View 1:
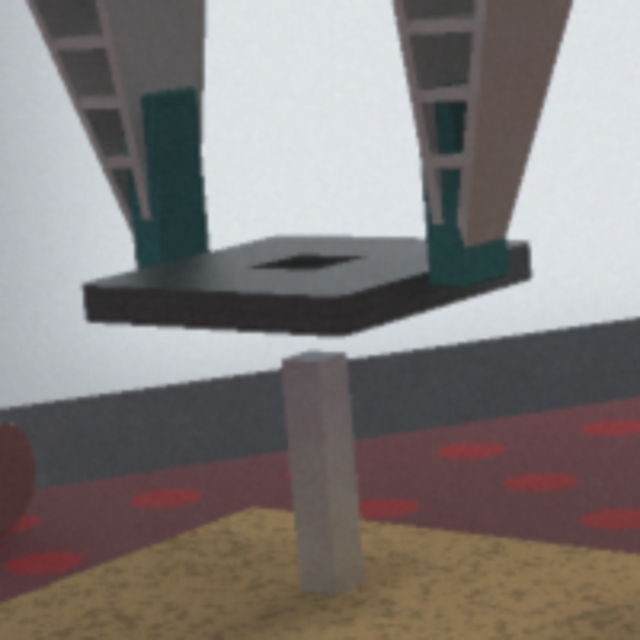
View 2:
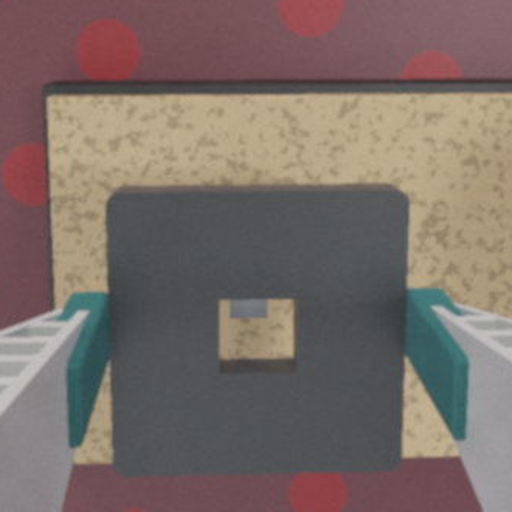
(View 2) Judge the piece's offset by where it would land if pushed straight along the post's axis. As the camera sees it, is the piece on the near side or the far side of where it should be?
the far side
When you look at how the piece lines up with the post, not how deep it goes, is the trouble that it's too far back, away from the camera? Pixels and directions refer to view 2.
Yes
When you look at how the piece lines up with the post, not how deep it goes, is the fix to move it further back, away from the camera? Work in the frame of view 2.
No
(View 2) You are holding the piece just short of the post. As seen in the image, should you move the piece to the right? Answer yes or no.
No
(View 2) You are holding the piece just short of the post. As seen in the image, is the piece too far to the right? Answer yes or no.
Yes
